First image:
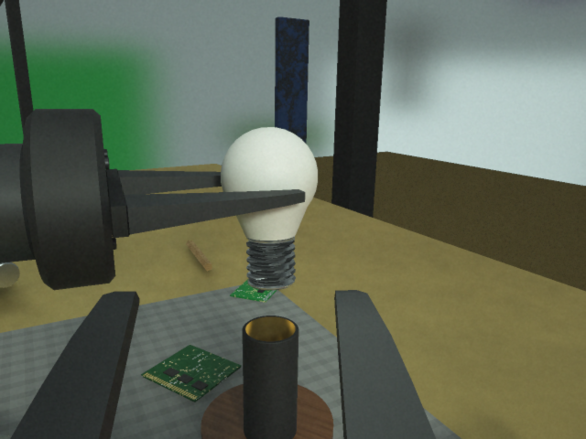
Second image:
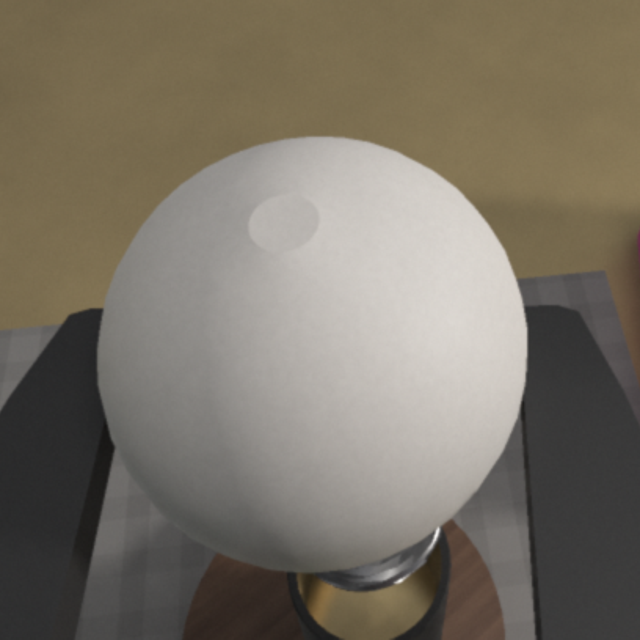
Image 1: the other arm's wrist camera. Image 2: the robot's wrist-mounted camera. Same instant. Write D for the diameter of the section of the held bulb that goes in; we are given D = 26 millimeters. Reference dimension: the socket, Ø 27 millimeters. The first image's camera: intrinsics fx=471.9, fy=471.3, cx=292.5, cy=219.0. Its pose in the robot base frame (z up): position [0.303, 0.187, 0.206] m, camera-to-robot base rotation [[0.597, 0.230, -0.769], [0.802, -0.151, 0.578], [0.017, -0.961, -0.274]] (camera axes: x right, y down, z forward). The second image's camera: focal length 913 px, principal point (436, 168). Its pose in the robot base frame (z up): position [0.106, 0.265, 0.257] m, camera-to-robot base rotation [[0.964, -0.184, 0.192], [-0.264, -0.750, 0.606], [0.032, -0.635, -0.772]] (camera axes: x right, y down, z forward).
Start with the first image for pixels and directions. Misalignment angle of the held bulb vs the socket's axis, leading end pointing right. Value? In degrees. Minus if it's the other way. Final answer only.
1
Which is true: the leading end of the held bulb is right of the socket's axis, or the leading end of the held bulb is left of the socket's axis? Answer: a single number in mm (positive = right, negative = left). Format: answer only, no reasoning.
0
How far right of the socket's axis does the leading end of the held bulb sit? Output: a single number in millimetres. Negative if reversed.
0
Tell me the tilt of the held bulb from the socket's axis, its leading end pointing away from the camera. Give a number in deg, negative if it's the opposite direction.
-4
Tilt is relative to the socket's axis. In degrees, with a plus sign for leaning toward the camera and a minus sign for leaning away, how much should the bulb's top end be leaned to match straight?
+4°
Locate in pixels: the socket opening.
(270, 328)
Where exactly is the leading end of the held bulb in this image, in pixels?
(271, 282)
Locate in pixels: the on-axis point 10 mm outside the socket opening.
(270, 311)
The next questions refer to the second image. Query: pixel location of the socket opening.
(369, 563)
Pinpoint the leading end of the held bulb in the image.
(366, 512)
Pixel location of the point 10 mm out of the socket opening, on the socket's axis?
(368, 546)
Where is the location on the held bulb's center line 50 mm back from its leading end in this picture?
(325, 368)
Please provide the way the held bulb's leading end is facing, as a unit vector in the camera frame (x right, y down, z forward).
[0.04, 0.64, 0.77]
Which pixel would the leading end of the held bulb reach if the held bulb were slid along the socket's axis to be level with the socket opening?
(370, 562)
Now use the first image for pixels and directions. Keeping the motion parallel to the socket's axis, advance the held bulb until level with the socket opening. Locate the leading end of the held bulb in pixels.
(271, 328)
